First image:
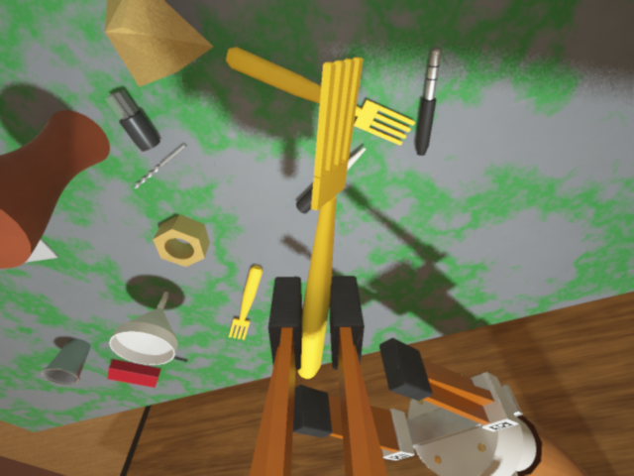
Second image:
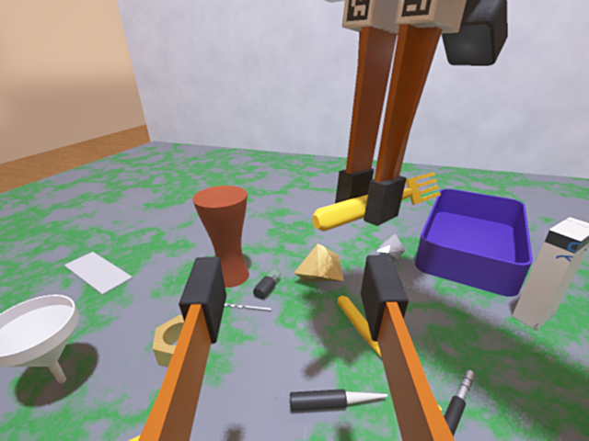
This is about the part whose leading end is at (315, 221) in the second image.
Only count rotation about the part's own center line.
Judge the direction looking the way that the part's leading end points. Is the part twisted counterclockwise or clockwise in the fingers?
Clockwise
